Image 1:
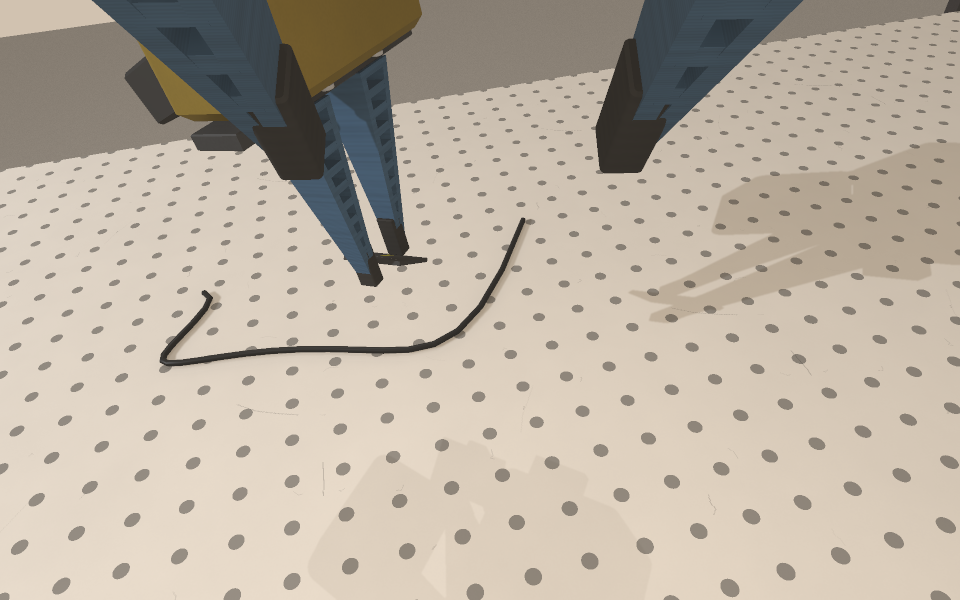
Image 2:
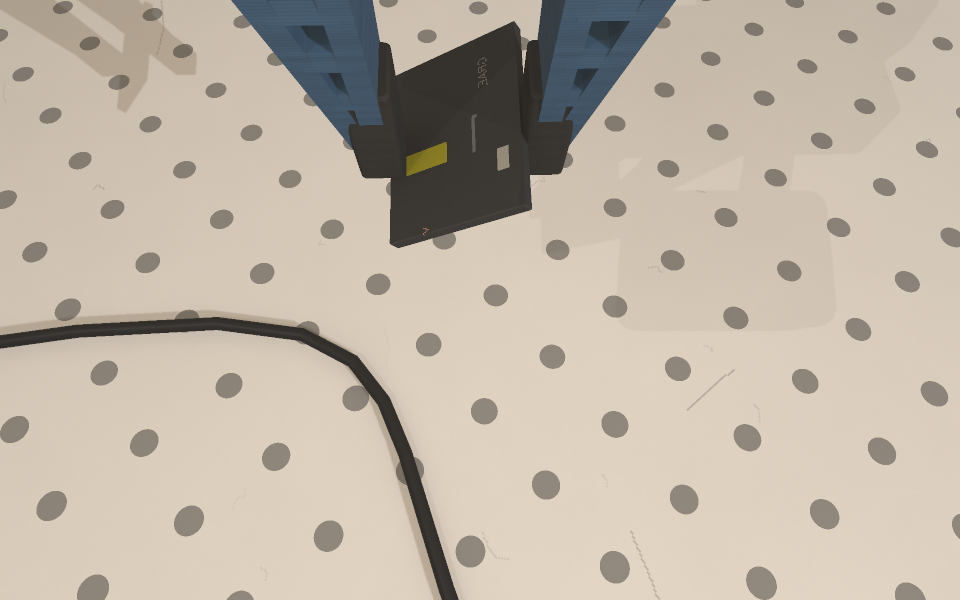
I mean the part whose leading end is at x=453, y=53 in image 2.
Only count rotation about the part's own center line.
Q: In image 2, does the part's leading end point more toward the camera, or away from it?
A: Away
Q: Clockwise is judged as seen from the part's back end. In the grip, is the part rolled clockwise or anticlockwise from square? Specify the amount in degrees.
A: 32 deg anticlockwise
